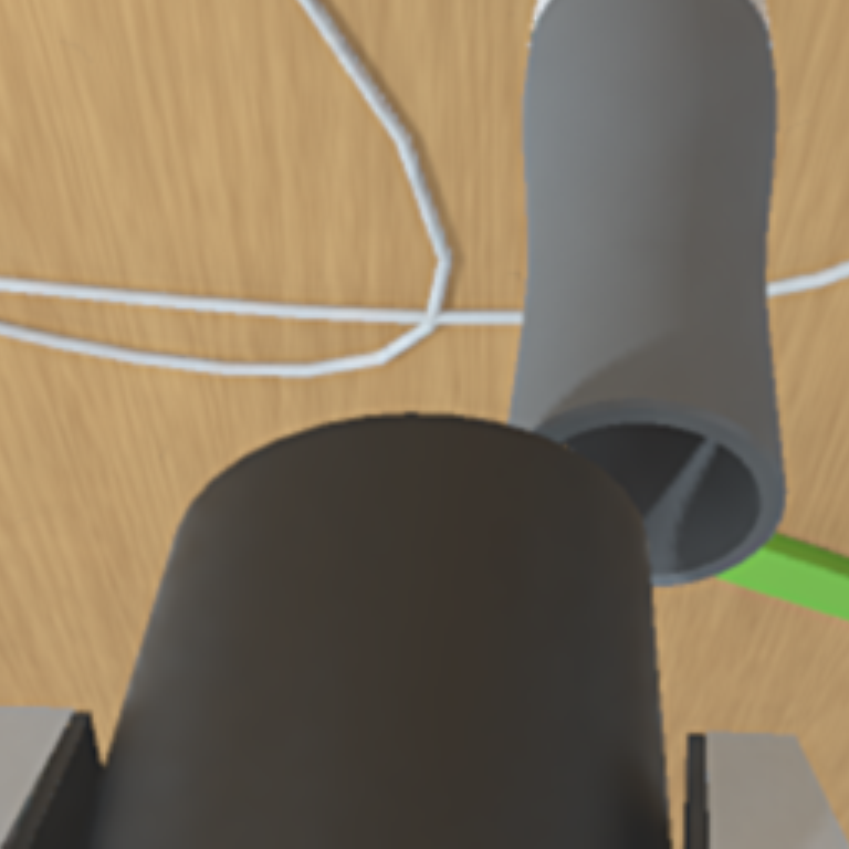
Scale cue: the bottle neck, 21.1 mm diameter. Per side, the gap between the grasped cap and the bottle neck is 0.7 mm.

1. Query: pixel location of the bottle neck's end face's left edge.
(503, 490)

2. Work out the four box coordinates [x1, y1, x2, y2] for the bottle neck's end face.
[504, 408, 781, 587]

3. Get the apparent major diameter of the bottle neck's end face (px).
277

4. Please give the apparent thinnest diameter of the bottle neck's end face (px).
178

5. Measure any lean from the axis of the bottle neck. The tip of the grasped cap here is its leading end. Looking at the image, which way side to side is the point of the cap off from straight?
Left

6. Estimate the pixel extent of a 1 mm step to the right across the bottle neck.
13.7

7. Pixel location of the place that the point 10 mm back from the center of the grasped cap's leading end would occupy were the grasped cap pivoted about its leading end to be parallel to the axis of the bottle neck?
(375, 768)

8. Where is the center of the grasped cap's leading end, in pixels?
(415, 565)

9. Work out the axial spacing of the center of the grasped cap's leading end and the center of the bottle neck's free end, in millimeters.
12.1

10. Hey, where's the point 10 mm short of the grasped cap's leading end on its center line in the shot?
(393, 769)

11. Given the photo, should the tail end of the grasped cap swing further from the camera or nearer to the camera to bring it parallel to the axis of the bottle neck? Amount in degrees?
0°

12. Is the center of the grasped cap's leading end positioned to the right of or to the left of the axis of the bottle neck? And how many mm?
14.2 mm left

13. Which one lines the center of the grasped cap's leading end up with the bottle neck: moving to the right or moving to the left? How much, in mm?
14.2 mm right

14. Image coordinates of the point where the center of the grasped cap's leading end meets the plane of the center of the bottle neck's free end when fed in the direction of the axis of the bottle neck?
(452, 384)

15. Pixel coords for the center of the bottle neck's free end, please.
(642, 502)

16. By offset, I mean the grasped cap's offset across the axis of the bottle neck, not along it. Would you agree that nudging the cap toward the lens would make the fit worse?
Yes

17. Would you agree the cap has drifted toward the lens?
Yes
